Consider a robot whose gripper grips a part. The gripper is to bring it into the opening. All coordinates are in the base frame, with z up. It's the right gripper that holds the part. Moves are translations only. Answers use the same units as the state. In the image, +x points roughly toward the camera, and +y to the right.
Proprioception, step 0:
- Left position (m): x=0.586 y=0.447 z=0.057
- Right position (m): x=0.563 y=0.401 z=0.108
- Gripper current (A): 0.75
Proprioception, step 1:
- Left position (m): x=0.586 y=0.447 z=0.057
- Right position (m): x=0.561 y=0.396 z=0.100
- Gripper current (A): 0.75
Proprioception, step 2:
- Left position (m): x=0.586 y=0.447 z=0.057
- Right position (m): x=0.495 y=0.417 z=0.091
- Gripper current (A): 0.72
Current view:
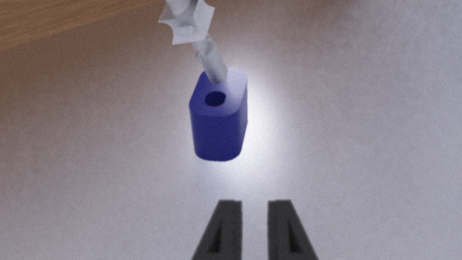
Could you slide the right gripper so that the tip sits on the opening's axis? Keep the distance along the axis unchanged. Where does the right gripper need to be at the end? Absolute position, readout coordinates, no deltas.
x=0.497 y=0.414 z=0.091

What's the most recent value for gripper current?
0.72 A
